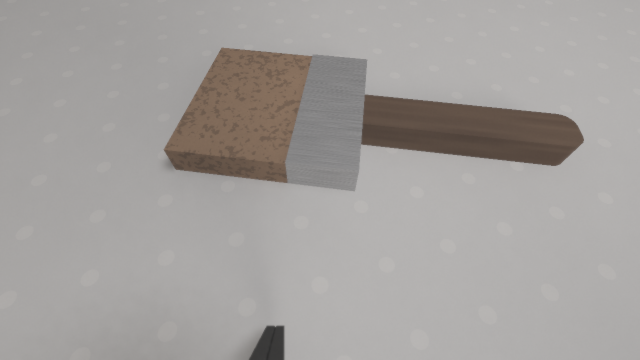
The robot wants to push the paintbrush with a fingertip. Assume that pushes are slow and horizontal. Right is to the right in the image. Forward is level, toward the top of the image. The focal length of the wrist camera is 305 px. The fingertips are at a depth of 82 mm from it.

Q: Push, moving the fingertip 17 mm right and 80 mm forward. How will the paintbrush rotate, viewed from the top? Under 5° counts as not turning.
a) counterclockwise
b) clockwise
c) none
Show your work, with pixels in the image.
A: The push goes from (276, 338) to (331, 126).
In the image, it goes mostly up.
The center of mass is at (336, 116).
The push's line passes through the center of mass.
Pushing up, through the center of mass, slides it with almost no turn.
Answer: c
